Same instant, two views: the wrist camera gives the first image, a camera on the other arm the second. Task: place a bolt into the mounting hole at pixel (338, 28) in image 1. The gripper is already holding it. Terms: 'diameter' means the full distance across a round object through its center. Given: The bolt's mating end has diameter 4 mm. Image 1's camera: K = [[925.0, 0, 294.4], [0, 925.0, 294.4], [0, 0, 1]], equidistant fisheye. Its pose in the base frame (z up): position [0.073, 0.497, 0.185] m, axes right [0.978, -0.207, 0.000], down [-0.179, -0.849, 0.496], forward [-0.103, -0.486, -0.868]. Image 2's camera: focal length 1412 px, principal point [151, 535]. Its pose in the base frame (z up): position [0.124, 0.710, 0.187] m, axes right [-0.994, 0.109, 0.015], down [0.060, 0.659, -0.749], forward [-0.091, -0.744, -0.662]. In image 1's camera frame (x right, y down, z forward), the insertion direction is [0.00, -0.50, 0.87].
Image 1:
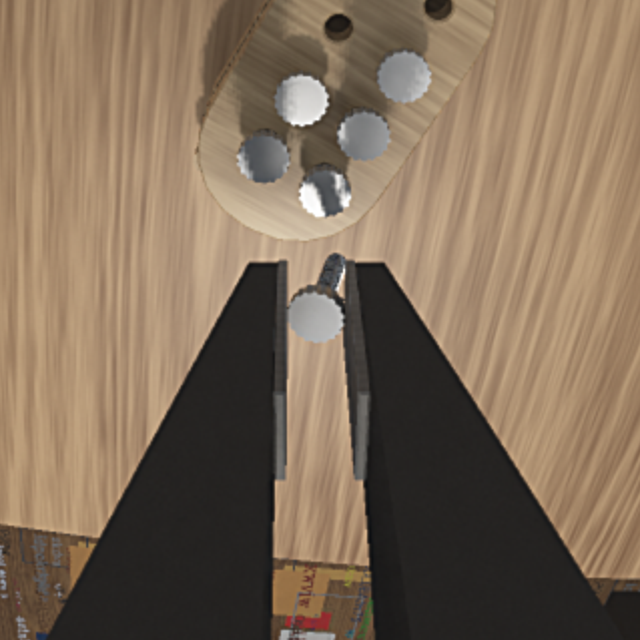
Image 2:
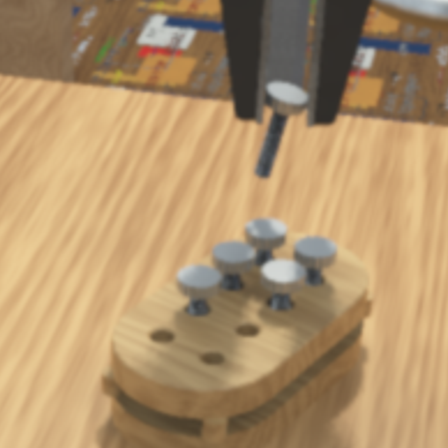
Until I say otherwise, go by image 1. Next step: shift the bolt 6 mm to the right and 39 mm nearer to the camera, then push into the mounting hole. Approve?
Not yet. Swing the bolt's rear end 12.0° to the right and 2.1° further from the camera, pivoting on its tip. Then make that move, and slide it straight in.

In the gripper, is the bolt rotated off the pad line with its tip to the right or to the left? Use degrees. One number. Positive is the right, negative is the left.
12.2
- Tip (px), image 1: [336, 262]
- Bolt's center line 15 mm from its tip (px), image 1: [321, 302]
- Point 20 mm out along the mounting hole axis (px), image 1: [344, 56]
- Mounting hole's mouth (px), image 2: [247, 329]
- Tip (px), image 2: [261, 174]
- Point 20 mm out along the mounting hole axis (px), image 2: [253, 246]
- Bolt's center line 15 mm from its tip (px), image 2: [280, 114]
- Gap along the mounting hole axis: 16 mm
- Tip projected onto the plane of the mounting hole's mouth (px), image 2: [257, 237]
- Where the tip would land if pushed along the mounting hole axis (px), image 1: [333, 224]

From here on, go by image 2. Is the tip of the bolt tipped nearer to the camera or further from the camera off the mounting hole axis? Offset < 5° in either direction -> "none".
none

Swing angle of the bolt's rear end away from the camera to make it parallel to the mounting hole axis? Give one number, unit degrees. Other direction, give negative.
0.6
